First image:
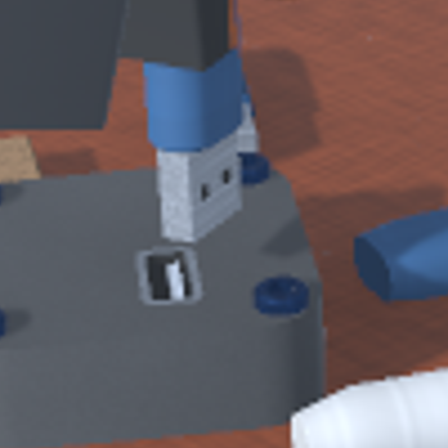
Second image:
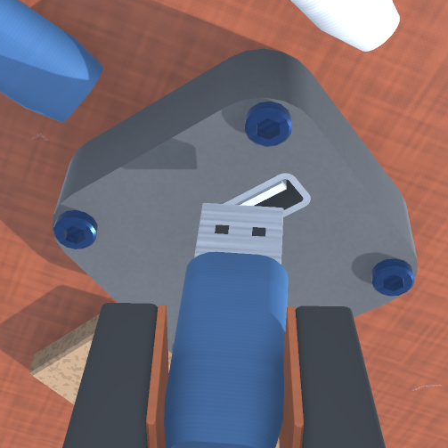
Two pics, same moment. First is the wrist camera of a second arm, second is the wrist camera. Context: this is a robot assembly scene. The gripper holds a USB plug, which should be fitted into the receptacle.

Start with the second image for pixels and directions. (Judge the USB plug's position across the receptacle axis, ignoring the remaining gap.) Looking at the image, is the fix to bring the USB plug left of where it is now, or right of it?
The fix is to bring it right.

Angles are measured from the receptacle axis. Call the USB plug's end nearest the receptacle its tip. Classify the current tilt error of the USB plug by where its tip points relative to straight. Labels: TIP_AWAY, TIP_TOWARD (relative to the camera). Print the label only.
TIP_TOWARD

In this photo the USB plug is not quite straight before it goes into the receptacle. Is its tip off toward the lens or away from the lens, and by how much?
Toward the lens, 2°

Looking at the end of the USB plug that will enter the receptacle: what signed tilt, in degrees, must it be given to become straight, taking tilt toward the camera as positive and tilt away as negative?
-2°

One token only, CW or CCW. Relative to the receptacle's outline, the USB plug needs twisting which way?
CCW

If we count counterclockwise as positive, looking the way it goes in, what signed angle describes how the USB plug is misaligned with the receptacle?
-36°

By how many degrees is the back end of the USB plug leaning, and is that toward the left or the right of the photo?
3°, toward the left.

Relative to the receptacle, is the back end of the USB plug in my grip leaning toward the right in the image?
No

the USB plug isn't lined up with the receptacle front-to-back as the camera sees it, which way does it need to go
back, away from the camera

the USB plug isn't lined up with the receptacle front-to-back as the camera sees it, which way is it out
forward, toward the camera
